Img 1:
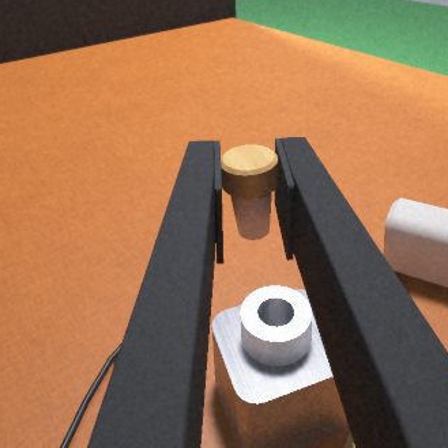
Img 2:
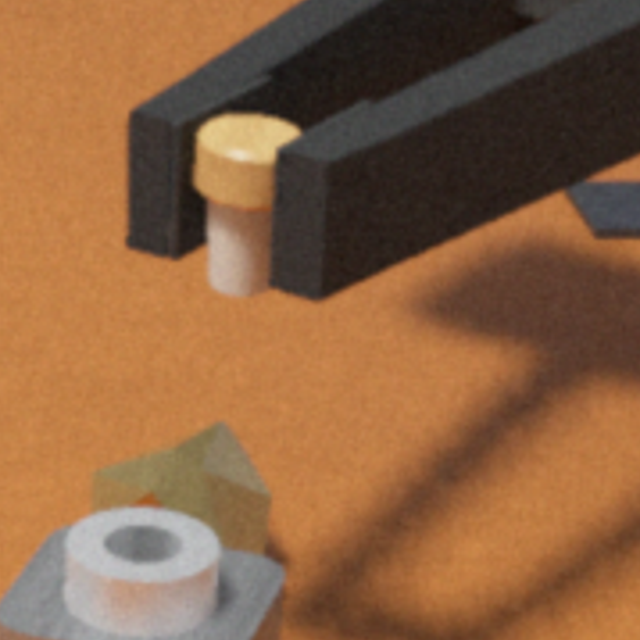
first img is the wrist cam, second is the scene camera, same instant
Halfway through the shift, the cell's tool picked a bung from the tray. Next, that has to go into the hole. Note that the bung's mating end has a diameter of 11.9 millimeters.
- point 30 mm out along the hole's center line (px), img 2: [150, 373]
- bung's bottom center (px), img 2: [239, 283]
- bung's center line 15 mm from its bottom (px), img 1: [250, 185]

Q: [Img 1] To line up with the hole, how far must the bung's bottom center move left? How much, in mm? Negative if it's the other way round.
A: -6.4

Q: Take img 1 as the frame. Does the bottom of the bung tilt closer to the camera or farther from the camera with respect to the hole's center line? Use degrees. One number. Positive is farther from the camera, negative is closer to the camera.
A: 0

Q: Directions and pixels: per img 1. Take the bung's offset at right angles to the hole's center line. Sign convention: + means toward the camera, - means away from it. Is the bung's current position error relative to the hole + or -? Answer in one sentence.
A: The error is +.
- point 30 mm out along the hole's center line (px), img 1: [274, 237]
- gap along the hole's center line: 42.8 mm
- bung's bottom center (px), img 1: [253, 229]

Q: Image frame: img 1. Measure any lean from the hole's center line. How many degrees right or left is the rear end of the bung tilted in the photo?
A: 2° left.
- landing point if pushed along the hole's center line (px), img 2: [225, 528]
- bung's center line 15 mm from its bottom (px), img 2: [248, 192]
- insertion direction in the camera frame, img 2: [-0.07, 0.84, 0.54]
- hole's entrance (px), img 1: [275, 311]
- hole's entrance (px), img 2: [143, 544]
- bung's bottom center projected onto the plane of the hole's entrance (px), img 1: [257, 344]
